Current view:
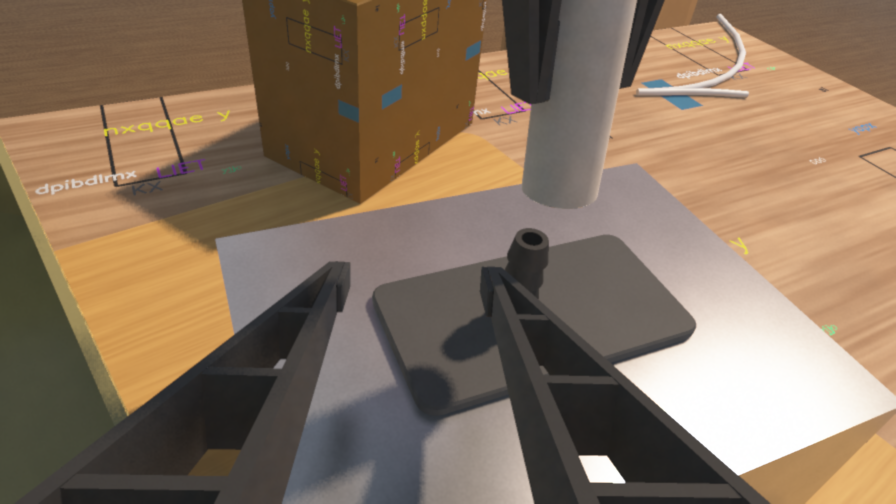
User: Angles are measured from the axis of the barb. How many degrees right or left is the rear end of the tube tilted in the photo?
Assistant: 4° left.
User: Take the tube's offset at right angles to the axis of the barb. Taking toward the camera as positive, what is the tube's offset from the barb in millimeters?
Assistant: 4.4 mm
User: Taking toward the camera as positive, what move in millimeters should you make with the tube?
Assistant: -4.4 mm
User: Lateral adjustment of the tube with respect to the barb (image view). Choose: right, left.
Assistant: Left
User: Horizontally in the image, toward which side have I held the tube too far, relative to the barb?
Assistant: The right.
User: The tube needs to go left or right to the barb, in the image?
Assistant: Left
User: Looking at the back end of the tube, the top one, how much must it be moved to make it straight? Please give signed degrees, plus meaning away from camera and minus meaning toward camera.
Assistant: -7°
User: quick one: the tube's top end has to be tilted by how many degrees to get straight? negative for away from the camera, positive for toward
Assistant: +7°
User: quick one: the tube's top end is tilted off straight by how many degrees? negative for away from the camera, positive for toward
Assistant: -7°
